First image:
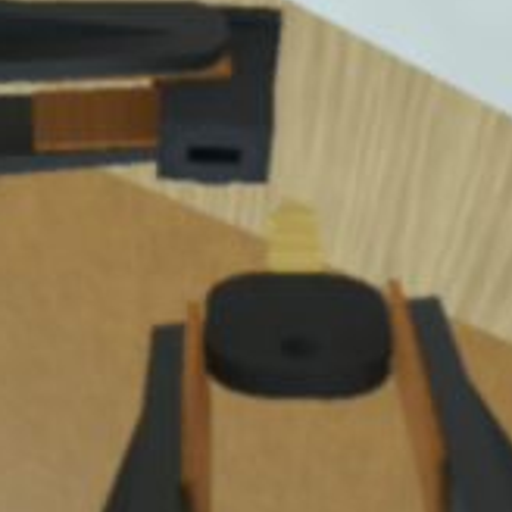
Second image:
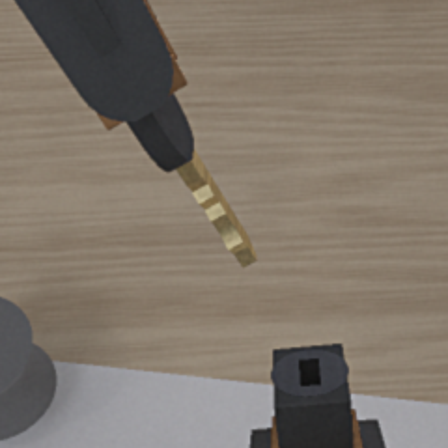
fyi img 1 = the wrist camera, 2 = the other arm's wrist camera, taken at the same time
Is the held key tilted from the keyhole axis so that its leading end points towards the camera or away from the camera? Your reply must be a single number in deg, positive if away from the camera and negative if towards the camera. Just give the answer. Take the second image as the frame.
0.9
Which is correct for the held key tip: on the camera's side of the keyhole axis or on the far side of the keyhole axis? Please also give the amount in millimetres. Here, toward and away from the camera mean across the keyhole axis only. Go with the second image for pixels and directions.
Far side, 9.2 mm
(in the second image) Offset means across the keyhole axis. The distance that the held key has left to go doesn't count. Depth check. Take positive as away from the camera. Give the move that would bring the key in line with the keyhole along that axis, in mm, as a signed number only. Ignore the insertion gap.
-9.2
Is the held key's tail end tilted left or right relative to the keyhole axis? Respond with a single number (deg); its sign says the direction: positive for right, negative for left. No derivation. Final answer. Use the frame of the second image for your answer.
-22.6
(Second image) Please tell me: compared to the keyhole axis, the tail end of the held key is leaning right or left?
Left
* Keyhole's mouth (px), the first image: (214, 155)
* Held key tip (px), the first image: (286, 207)
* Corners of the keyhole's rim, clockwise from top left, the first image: (188, 145), (241, 148), (240, 164), (187, 162)
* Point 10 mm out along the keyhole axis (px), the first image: (213, 209)
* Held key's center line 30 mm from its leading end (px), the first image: (297, 334)
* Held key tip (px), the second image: (249, 261)
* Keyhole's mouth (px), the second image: (309, 372)
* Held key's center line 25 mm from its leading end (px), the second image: (162, 123)
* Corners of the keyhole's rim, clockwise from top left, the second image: (298, 360), (318, 358), (321, 385), (300, 387)
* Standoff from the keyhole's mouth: 16.2 mm
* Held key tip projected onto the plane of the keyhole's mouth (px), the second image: (261, 346)
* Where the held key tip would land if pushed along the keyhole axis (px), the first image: (283, 117)
